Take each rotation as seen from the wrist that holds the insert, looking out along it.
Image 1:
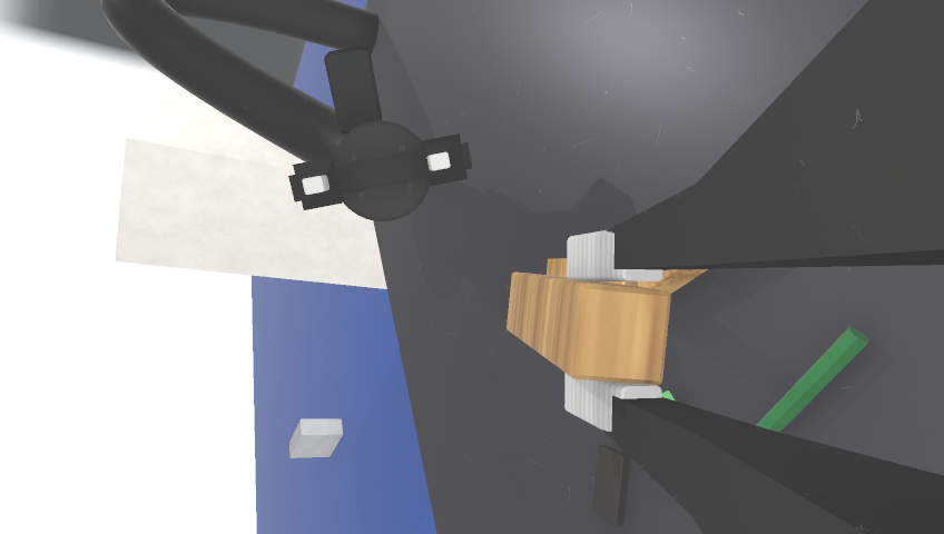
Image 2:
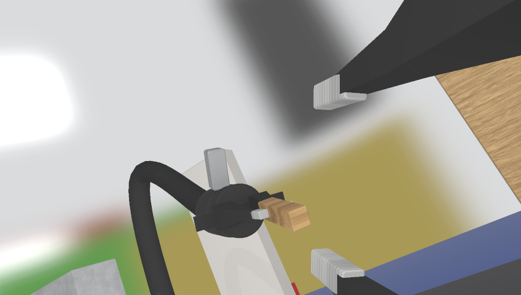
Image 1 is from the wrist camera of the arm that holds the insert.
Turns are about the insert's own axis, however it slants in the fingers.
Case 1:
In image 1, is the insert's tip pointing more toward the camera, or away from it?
Away
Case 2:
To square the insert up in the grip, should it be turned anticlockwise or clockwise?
Anticlockwise
